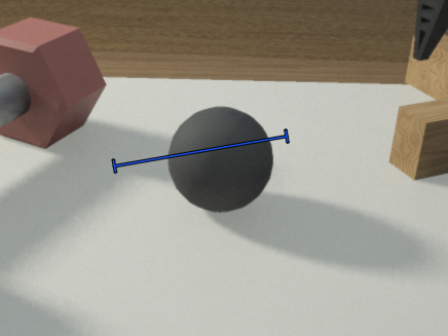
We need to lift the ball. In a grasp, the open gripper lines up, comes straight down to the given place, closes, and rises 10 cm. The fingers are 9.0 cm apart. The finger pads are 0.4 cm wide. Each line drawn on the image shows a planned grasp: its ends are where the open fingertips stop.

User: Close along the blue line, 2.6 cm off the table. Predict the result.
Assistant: It's held firmly, and lifts cleanly.
